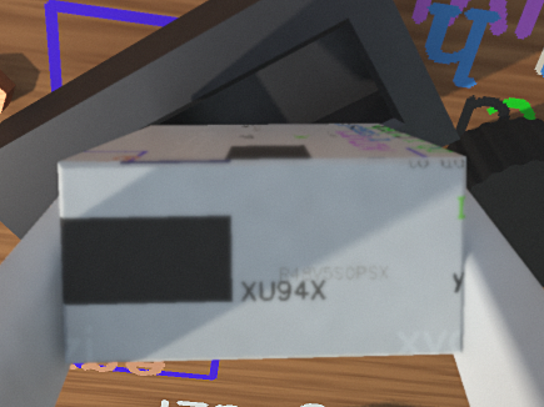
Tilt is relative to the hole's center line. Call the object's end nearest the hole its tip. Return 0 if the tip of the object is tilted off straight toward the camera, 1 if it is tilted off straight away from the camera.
1
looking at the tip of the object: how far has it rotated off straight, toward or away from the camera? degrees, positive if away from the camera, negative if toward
+26°
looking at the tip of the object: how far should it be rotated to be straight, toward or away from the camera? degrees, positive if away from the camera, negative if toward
-26°
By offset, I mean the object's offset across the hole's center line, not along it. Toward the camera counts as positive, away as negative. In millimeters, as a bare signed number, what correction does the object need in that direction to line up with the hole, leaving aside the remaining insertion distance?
9.0
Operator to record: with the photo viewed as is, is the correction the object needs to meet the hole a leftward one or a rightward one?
Rightward
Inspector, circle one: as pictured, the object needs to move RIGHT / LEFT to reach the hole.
Right
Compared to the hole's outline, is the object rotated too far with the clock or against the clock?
with
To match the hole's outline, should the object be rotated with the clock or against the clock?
against
